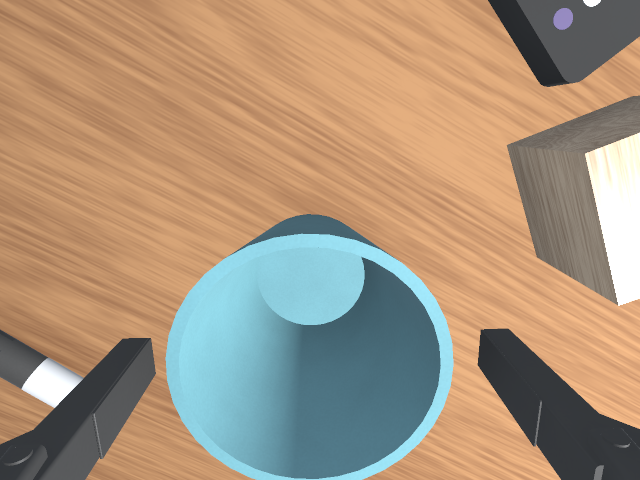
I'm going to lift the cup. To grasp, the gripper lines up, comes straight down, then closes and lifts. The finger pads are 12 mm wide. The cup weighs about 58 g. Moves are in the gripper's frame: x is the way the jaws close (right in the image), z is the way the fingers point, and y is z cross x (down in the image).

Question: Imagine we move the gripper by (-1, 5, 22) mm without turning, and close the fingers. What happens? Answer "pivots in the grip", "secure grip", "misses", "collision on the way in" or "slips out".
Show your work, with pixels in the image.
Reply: Open fingertips: (173, 334) and (450, 327)
Their height above the table: 45 mm
Way in: clear.
The fingers overlap it by 35 mm from their tips.
Width at the pads: 77 mm
Once gripped, the pads press on it about 10° from head-on.
Weight: about 58 g
Center of mass: (310, 307), 6 mm horizontally from the middle of where it's gripped
The pads can hold that.
Answer: secure grip

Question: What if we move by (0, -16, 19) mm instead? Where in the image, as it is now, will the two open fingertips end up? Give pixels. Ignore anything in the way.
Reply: (168, 283) and (461, 276)

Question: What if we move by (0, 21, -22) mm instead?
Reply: (131, 471) and (503, 460)
